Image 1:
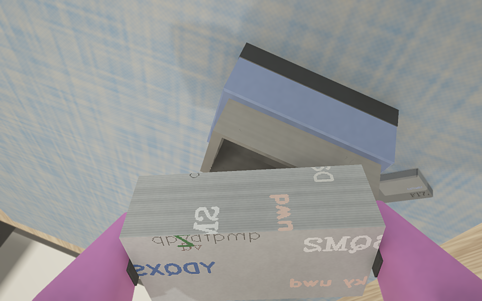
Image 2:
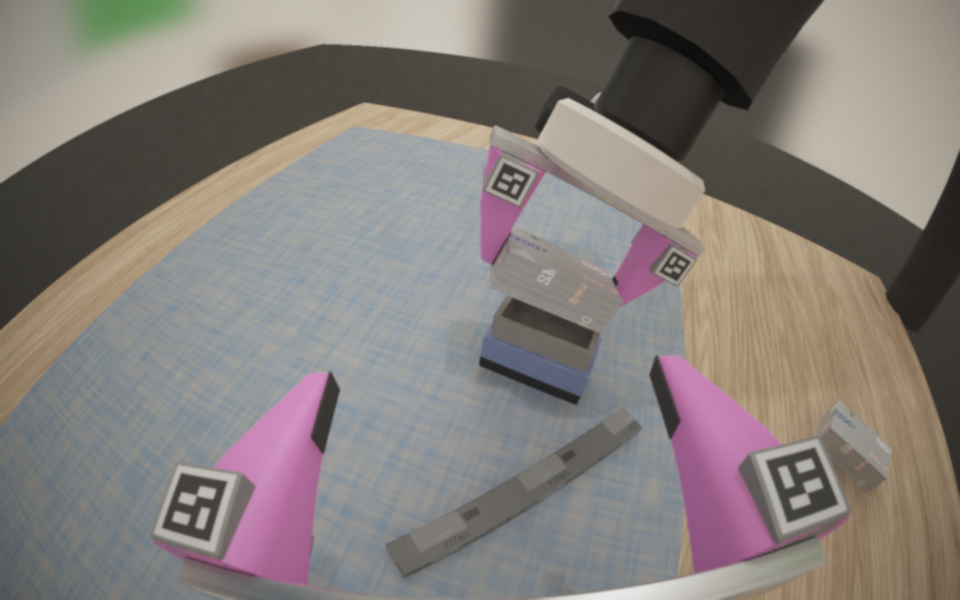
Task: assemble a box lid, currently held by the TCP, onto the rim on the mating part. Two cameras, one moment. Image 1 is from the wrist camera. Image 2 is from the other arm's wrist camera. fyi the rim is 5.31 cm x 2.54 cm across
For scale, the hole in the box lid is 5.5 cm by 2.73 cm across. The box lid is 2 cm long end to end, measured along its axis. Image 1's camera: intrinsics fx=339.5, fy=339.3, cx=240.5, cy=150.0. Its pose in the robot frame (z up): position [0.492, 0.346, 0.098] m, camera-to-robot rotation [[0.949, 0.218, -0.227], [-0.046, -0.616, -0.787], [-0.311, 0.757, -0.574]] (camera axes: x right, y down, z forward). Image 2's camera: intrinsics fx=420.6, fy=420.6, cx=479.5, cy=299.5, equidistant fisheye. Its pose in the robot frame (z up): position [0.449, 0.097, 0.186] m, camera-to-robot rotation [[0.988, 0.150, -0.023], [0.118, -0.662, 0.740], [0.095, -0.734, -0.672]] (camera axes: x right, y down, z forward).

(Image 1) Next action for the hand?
Tilt the box lid's back end 16° to the left and 14° further from the camera, pivoting on its leading end. Roll it 21° clockwise, as seen from its back end. Shift the box lid 7 mm to the right and 3 mm further from the camera. Then guide it straight on.
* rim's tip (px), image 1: (281, 185)
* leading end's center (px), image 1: (251, 208)
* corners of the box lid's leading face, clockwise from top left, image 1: (139, 175), (361, 163), (345, 235), (164, 243)
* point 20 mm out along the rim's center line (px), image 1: (264, 241)
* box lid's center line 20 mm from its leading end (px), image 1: (253, 269)
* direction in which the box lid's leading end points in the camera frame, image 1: [0.00, -0.65, 0.76]
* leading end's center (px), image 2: (543, 294)
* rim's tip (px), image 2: (550, 318)
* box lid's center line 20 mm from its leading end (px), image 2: (564, 261)
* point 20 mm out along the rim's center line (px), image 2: (559, 289)
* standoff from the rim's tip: 13 mm
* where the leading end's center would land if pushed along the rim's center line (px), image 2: (539, 312)
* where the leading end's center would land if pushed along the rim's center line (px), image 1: (263, 174)
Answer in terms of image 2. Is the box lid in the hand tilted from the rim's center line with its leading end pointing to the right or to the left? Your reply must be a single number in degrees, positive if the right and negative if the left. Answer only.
-16
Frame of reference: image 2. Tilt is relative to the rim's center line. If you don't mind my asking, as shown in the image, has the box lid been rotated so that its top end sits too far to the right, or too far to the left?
Its top end sits 16° too far to the right.
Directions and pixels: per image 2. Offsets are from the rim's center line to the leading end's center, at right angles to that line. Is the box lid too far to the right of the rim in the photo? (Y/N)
N
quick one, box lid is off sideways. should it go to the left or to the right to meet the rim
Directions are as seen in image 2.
to the right
